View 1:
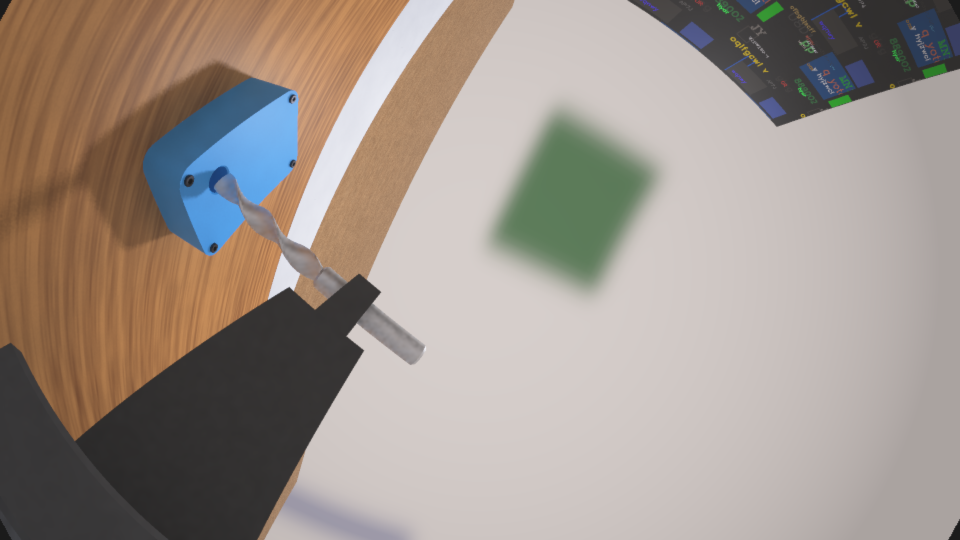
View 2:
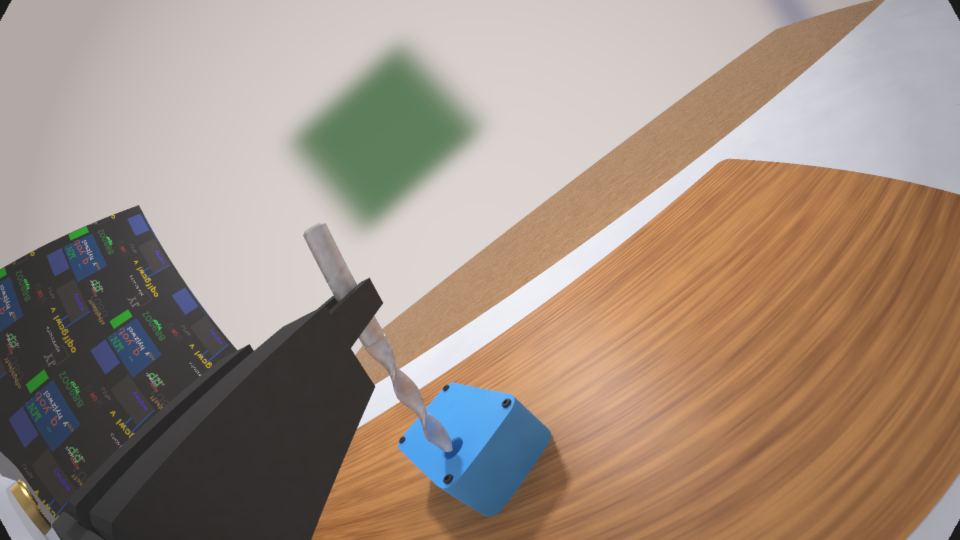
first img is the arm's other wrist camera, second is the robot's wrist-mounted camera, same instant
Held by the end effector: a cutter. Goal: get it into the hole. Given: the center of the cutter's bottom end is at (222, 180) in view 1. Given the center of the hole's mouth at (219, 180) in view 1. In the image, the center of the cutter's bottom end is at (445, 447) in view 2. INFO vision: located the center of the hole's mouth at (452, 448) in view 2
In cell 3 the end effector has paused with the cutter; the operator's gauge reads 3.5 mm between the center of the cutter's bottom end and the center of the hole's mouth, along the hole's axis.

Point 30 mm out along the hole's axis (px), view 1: (268, 204)
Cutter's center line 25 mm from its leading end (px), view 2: (418, 409)
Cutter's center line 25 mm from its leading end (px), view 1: (257, 216)
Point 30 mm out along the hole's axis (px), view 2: (405, 410)
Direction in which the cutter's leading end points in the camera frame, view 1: [-0.75, -0.64, -0.18]
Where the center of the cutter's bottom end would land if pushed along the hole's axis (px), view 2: (450, 451)
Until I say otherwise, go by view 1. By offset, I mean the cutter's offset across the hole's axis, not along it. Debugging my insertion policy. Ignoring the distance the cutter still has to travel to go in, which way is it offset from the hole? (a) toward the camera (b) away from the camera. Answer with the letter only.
a
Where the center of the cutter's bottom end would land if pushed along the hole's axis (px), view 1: (217, 178)
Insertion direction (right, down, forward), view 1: [-0.90, -0.41, -0.13]
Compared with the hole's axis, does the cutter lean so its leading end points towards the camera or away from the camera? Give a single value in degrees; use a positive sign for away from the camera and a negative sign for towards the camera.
-4.5
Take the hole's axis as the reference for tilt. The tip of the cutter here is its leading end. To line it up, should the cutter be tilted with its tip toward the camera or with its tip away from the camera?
Tilt it 4.5° with its tip away from the camera.
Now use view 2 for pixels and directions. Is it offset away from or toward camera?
Toward
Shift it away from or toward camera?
Away
